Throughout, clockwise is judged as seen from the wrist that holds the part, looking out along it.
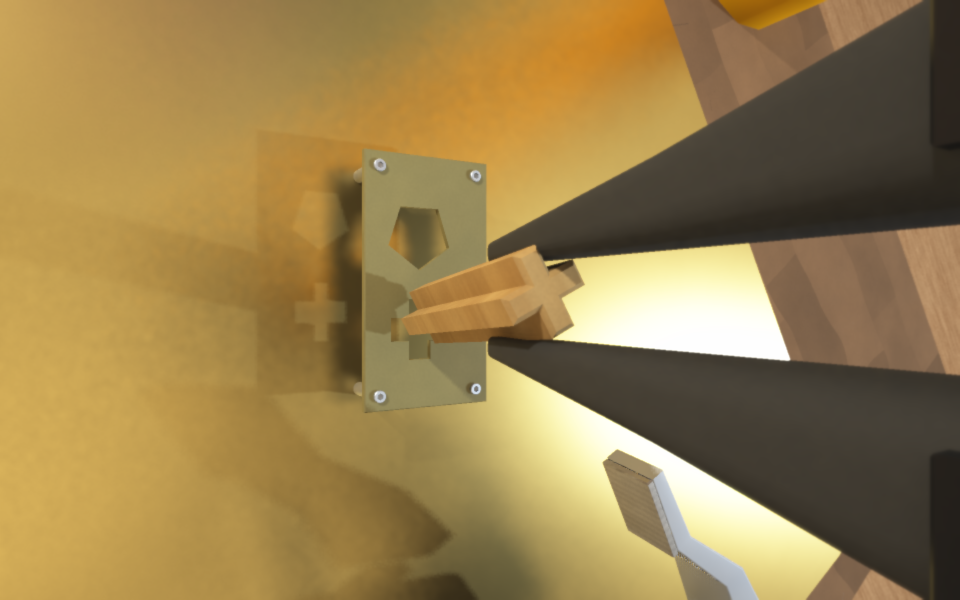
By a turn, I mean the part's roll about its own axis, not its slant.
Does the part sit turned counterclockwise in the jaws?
yes

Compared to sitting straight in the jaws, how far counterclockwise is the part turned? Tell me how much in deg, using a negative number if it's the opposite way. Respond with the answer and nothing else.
26
